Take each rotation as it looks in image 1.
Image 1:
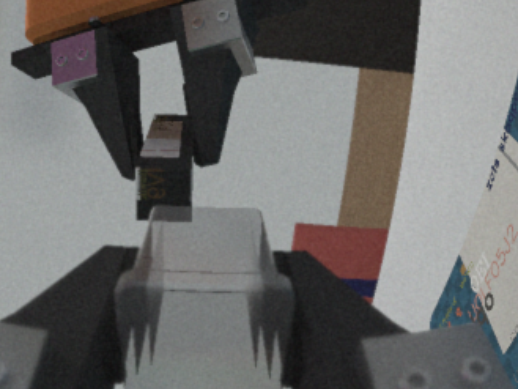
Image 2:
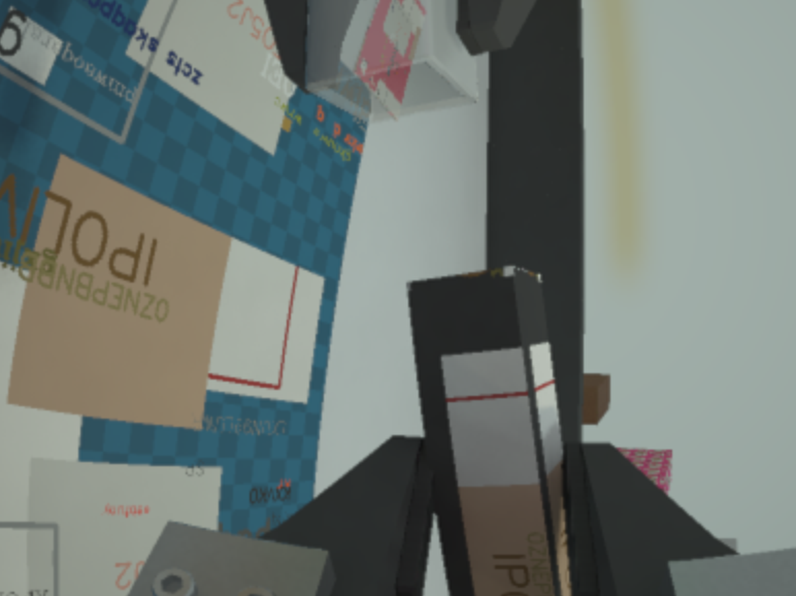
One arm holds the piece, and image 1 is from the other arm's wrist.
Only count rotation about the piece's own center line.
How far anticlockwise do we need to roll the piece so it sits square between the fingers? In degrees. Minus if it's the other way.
17.2

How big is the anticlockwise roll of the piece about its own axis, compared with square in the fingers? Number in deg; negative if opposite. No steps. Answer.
-17.2
